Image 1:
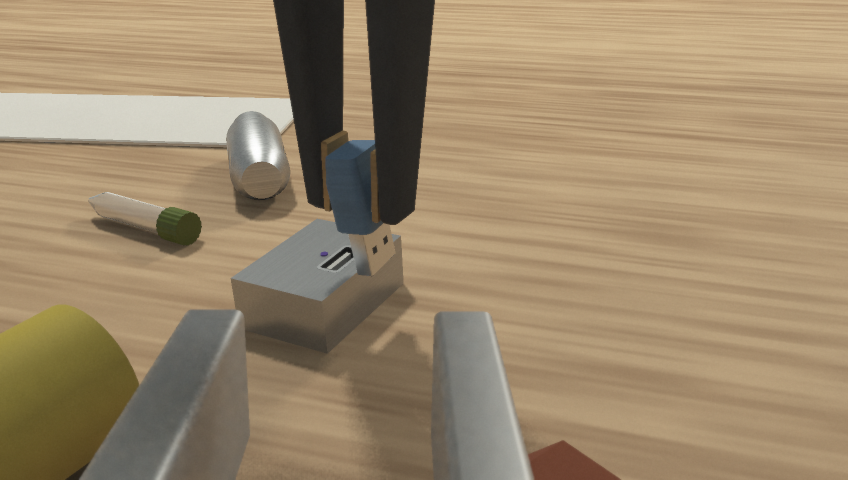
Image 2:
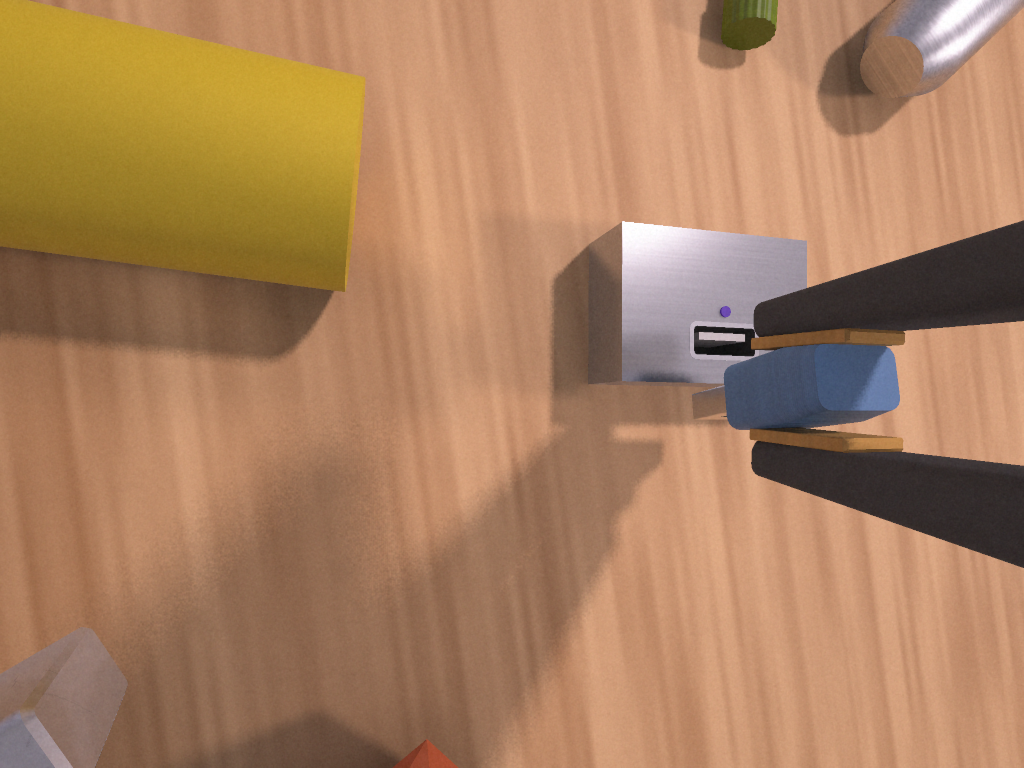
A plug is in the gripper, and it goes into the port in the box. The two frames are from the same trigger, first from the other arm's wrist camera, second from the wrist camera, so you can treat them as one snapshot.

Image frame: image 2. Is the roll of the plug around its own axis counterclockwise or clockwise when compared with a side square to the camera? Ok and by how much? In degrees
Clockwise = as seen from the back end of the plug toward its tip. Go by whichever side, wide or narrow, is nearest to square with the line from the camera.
Clockwise, 11 degrees
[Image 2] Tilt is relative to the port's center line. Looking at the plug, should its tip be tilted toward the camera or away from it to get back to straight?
toward
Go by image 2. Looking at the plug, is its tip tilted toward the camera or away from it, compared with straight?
away
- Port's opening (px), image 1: [341, 258]
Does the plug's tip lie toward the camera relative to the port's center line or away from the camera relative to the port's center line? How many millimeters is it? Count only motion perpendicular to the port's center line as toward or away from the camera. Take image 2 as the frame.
Toward, 3 mm
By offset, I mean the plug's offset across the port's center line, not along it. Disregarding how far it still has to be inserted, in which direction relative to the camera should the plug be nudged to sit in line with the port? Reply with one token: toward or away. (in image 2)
away
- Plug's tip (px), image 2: [722, 407]
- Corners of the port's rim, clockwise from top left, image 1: [319, 267], [346, 246], [362, 250], [336, 271]
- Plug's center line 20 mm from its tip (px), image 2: [799, 390]
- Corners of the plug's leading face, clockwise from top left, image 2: [691, 394], [752, 394], [754, 419], [692, 419]
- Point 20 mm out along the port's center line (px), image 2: [806, 327]
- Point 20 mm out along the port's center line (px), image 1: [334, 187]
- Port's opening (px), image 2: [724, 341]
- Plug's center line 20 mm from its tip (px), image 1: [360, 192]
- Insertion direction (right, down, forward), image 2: [-0.27, 0.03, 0.96]
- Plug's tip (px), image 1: [377, 264]
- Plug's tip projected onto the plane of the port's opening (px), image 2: [717, 407]
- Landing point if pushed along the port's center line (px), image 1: [377, 270]
